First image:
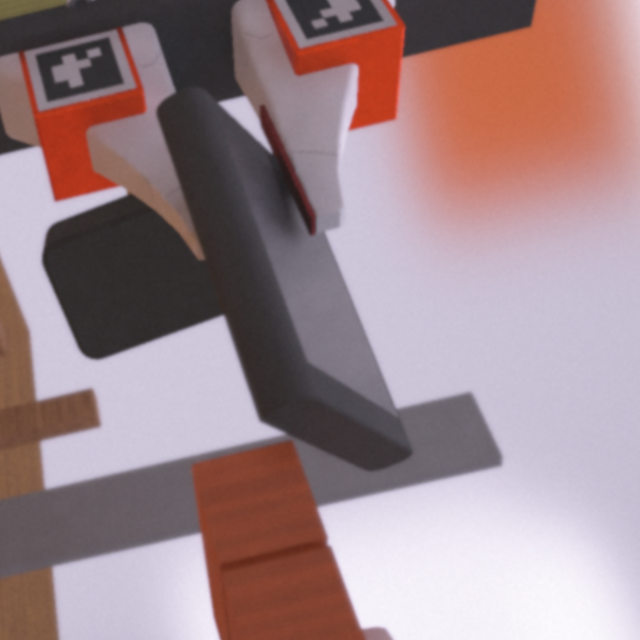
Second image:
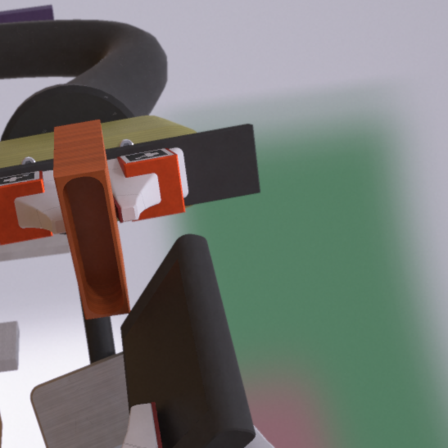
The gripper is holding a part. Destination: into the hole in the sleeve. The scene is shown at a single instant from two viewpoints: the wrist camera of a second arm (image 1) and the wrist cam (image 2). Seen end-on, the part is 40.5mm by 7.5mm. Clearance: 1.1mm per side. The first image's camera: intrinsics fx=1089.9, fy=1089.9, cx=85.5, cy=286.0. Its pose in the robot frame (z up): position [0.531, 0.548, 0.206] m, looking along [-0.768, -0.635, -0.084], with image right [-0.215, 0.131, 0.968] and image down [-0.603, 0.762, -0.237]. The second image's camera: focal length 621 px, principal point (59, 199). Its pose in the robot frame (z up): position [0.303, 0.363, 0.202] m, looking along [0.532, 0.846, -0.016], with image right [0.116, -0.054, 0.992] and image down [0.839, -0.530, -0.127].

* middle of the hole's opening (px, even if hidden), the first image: (247, 536)
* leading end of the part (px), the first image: (344, 439)
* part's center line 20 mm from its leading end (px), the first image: (293, 304)
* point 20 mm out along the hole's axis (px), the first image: (208, 412)
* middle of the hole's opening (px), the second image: (95, 250)
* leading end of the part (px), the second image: (160, 287)
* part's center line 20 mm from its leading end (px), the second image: (172, 359)
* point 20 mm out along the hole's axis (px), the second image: (99, 306)
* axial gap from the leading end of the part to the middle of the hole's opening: 5 mm
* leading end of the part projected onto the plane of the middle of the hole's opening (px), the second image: (157, 275)
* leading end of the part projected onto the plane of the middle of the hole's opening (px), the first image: (356, 470)
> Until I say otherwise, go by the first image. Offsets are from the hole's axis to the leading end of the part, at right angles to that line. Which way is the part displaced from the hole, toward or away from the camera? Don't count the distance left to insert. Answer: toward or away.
toward
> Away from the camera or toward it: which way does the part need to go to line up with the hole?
away
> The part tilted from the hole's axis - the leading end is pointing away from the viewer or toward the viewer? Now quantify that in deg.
11° away
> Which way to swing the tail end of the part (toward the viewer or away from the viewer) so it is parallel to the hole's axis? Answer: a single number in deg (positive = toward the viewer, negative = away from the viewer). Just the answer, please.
-11
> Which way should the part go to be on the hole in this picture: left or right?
left
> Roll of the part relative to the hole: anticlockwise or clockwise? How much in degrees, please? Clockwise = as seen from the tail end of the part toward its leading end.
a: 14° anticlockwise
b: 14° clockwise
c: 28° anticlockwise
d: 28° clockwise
d
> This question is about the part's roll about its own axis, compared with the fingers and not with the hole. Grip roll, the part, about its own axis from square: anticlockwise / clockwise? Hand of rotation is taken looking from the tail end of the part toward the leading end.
clockwise
